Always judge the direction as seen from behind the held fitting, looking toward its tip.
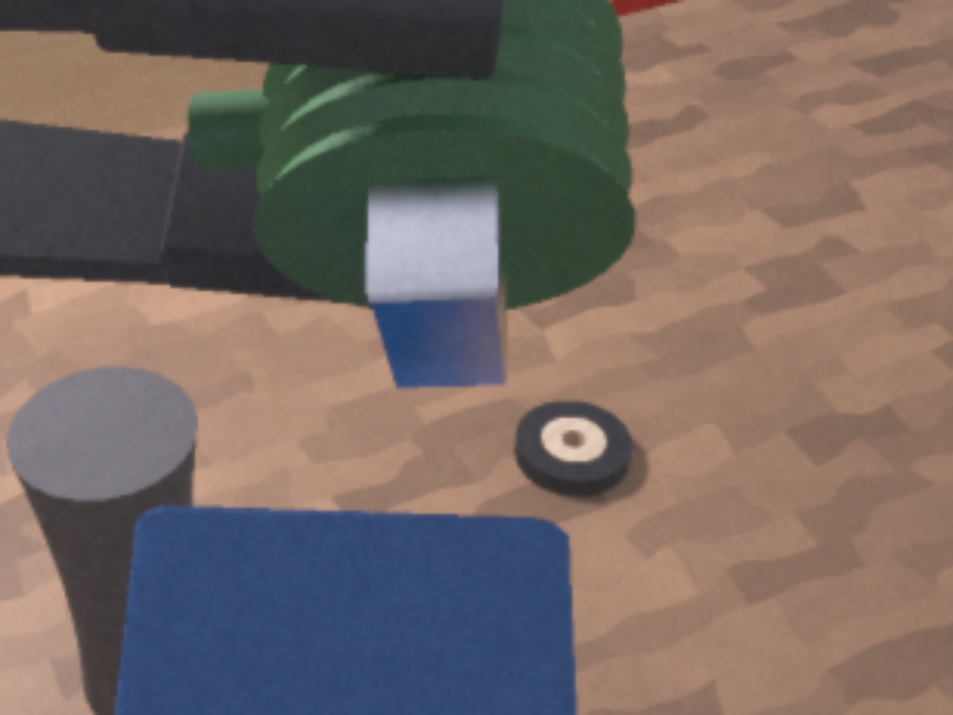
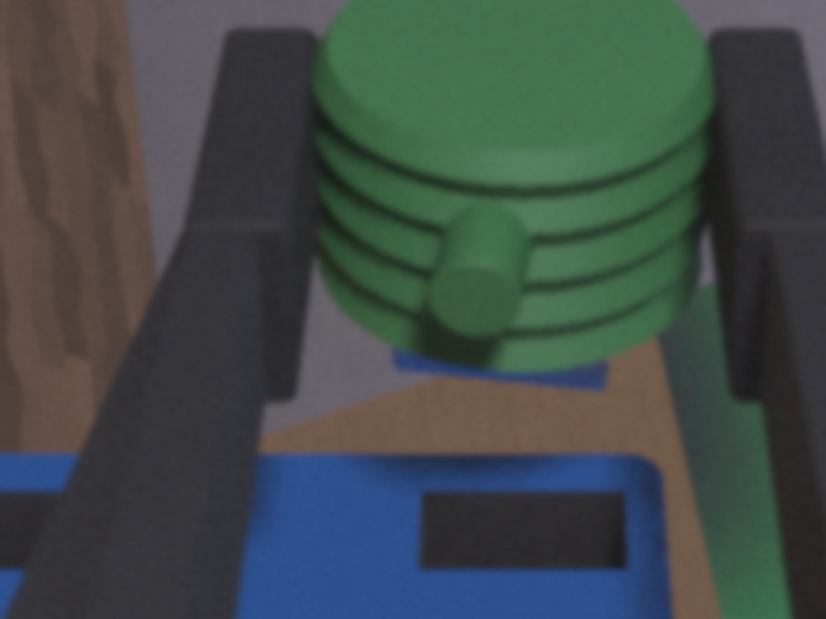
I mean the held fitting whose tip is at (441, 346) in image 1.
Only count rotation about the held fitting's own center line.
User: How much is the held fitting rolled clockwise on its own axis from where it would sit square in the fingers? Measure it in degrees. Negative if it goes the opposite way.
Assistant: 7.4
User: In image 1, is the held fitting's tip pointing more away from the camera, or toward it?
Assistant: toward
